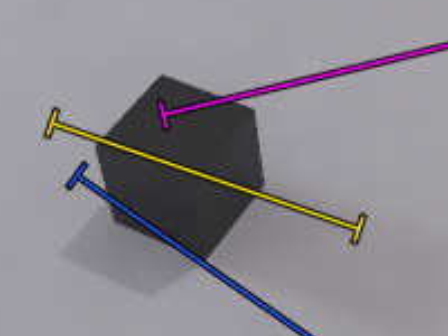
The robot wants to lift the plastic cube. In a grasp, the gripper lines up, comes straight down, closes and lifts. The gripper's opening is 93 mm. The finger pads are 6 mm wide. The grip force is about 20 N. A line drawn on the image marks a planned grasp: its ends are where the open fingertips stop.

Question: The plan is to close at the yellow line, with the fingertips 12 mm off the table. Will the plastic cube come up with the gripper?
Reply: Yes
